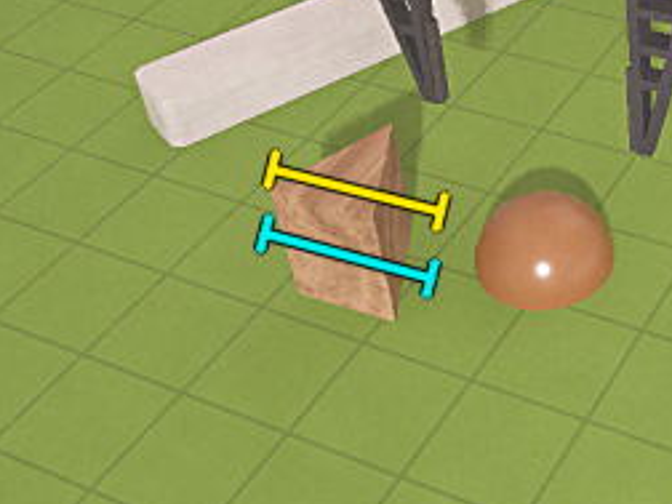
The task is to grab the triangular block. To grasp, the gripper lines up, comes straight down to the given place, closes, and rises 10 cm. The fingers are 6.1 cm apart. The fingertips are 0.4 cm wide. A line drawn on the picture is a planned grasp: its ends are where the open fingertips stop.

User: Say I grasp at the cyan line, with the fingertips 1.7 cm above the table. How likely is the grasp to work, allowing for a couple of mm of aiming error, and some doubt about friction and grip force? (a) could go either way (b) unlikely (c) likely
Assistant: c
